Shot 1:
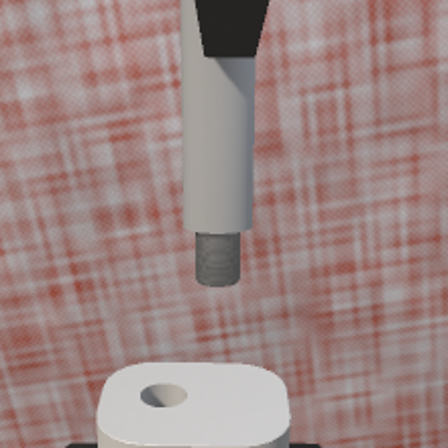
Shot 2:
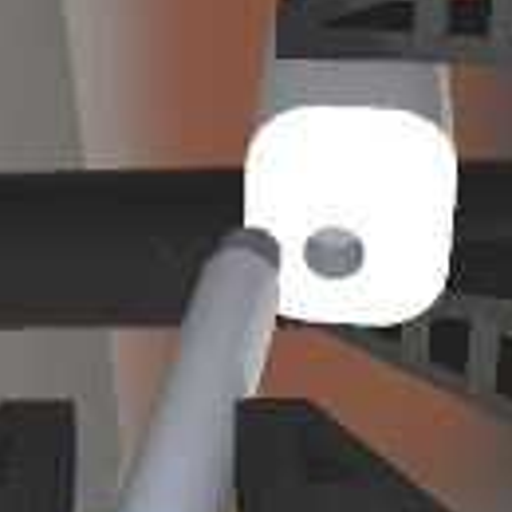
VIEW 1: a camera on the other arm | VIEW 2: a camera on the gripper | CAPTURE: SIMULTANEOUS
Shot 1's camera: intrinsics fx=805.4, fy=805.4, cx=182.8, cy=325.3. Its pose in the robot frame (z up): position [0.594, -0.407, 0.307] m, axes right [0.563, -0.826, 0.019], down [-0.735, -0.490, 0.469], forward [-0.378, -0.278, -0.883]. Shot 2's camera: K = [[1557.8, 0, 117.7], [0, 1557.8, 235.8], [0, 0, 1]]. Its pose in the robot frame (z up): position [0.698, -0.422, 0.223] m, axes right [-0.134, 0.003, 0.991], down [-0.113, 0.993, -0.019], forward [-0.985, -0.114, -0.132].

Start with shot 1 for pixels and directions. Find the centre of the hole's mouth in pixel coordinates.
(163, 395)
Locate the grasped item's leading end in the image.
(217, 280)
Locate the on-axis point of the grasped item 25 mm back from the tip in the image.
(218, 69)
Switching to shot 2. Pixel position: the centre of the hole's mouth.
(333, 253)
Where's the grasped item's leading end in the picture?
(251, 252)
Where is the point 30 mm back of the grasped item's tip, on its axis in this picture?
(187, 457)
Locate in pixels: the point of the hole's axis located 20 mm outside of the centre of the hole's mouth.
(327, 367)
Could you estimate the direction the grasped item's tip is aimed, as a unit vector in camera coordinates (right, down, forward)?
[0.23, -0.48, 0.85]
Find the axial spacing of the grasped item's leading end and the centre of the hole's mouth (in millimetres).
12 mm
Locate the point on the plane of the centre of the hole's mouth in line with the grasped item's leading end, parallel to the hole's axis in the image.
(261, 189)
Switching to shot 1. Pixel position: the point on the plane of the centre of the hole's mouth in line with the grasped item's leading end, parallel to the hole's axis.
(216, 368)
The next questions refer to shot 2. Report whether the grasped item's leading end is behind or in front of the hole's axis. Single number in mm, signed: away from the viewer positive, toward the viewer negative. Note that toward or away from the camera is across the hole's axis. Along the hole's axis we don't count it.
-6
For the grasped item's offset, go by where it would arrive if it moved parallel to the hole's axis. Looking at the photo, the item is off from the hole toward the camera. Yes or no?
Yes
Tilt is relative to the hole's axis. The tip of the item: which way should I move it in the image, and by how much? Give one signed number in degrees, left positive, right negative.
5°
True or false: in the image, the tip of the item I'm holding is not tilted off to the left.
True
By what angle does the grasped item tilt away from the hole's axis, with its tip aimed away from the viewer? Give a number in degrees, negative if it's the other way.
-1
